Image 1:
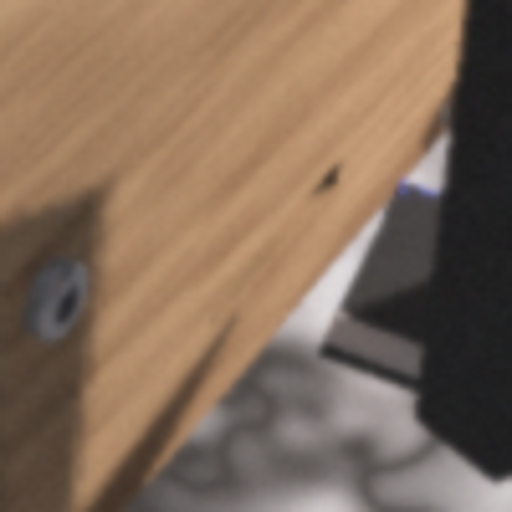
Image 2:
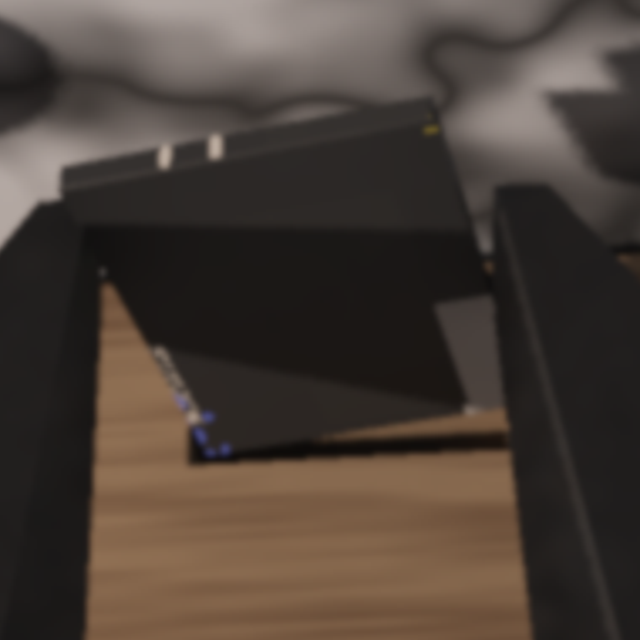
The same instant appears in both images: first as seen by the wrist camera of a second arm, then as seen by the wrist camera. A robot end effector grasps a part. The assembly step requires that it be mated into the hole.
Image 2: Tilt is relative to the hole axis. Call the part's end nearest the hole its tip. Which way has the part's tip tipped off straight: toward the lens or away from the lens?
Toward the lens, by 6°.

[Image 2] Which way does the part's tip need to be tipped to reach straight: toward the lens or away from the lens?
Away from the lens, by 6°.

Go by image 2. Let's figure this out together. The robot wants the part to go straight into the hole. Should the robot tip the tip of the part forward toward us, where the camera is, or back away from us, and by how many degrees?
Back away from us, 6 degrees.

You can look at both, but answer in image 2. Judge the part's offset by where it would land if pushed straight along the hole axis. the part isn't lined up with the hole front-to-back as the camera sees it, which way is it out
forward, toward the camera

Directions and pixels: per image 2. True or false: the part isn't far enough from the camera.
True

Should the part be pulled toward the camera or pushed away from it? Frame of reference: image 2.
pushed

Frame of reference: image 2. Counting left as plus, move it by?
2 mm

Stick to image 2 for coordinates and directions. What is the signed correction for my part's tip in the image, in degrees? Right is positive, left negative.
-10°

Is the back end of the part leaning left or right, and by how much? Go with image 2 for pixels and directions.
Left, 10°
